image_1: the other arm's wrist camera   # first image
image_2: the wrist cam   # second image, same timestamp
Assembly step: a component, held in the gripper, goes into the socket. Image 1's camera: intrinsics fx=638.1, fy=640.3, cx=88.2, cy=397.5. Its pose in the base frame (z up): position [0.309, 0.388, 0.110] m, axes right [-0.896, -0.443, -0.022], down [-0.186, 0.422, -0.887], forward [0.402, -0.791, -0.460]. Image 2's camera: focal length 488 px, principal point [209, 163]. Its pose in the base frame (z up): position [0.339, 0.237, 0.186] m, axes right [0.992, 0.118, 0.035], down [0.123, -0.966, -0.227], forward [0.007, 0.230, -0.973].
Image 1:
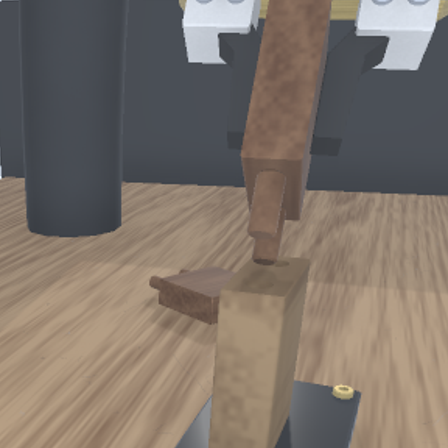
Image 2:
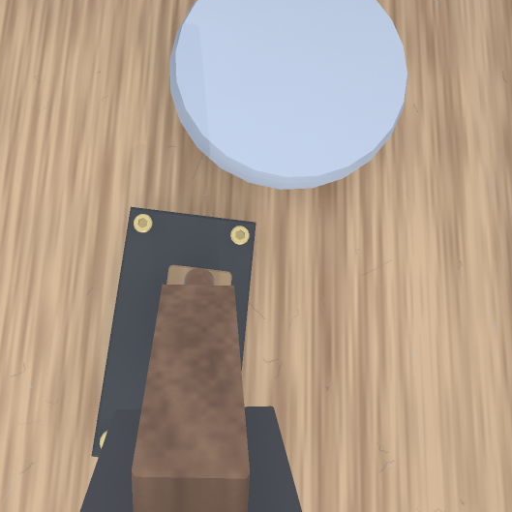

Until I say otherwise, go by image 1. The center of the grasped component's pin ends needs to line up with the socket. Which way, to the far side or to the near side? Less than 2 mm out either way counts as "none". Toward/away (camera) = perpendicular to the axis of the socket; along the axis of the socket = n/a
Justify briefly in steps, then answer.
Tip at [262, 249], socket at [268, 273]
Gap along the axis ≈ 7.8 mm
Pushed straight in, it lands at [259, 280]
Its miss has a component of 7.3 px to the near side
Scale that way ≈ 1.12 px/mm
Offset = 7.3 / 1.12 = 6.5 mm
=> Far side
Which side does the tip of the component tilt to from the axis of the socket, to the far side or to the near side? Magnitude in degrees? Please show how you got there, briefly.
If it were straight, the component would be seen about 76° from end-on
It's seen about 108° from end-on
Its back end leans 108 - 76 = 32° to the far side, so its tip points to the near side
=> Near side, 32 deg
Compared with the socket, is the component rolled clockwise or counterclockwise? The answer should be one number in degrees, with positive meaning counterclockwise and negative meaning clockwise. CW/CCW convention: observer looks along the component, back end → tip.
6
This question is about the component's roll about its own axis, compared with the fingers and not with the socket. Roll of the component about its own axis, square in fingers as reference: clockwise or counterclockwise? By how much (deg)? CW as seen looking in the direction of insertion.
Clockwise, 3 deg
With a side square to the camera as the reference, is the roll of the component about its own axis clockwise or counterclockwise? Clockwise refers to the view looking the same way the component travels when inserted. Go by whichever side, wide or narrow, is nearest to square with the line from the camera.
Clockwise
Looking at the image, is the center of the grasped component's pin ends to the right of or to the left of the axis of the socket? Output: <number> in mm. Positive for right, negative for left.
-2.0
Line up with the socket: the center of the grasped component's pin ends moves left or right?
Right
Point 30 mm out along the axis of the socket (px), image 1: [281, 151]
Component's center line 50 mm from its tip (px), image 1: [297, 56]
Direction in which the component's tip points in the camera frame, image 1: [-0.19, 0.98, -0.04]
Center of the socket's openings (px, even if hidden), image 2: [191, 344]
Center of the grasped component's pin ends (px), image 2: [198, 318]
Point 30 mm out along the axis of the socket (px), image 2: [191, 367]
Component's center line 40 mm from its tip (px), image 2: [192, 483]
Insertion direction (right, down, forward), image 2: [-0.03, 0.23, 0.97]
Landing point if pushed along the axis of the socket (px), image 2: [198, 316]
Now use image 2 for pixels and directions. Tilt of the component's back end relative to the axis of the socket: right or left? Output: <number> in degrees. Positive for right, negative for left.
-2
